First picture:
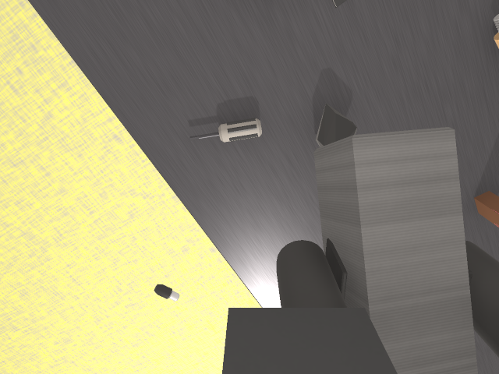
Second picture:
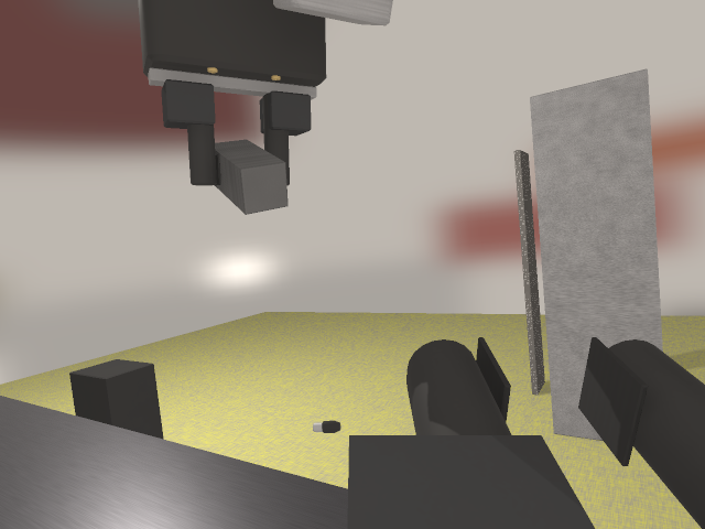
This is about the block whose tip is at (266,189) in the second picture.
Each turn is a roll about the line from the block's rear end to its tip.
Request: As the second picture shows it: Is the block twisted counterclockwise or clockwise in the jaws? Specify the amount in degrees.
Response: counterclockwise, 8°

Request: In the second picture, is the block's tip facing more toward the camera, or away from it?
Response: toward
